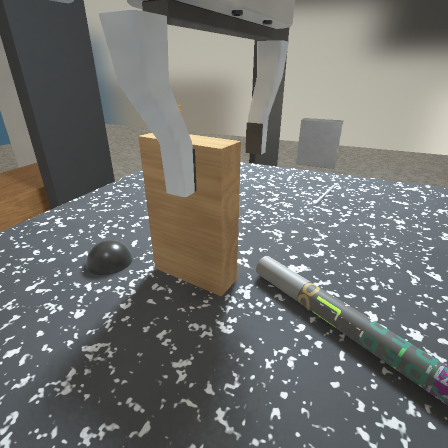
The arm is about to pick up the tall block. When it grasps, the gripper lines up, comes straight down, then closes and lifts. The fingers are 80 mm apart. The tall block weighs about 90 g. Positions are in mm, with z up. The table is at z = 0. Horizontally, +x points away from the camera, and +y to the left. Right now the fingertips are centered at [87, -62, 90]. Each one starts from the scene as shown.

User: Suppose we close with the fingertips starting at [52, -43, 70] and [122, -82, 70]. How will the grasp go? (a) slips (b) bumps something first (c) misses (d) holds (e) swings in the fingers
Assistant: d

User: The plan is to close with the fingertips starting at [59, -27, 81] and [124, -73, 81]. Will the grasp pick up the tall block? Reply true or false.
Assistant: true

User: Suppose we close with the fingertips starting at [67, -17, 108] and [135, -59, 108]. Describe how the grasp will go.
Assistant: The fingers miss it, and close on air.

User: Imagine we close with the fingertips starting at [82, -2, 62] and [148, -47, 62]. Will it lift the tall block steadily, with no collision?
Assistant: Yes.

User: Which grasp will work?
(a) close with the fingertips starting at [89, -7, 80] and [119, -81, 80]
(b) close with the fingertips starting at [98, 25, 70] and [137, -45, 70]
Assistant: (a)

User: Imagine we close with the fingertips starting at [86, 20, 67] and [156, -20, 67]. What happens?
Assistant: The fingers miss it, and close on air.

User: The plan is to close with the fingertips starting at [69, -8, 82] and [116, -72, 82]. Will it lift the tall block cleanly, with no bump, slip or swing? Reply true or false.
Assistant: true

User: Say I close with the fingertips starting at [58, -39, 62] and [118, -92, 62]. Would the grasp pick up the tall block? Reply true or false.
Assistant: true
